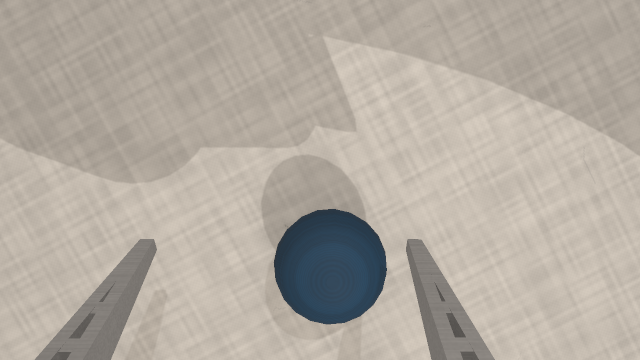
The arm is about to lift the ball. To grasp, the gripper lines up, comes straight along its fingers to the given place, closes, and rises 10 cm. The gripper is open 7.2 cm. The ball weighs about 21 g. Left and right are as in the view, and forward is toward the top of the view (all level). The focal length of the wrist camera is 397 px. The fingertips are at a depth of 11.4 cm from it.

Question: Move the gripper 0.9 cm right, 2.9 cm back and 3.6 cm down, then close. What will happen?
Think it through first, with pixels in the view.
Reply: Open fingertips: [219, 298] and [408, 298]
Their height above the table: 1.5 cm
Way in: clear.
The fingers overlap it by 1.3 cm from their tips.
They only catch its edge, so the first finger pushes it aside.
Answer: A finger catches its edge, and pushes it aside.

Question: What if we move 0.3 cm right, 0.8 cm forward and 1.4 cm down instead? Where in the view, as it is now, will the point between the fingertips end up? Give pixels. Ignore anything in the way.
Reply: [294, 209]

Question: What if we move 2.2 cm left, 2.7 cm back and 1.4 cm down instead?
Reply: [217, 316]
